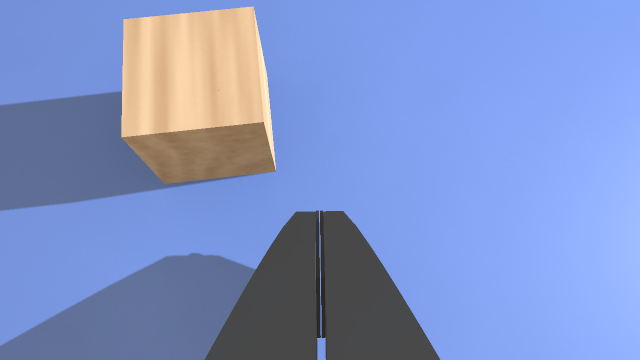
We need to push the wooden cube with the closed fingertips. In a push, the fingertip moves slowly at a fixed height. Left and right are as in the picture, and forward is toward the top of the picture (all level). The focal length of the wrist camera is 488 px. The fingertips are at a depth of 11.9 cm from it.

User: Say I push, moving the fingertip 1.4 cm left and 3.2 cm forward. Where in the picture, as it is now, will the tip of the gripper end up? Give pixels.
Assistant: (266, 121)

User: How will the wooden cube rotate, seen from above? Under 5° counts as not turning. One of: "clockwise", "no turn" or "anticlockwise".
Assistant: anticlockwise
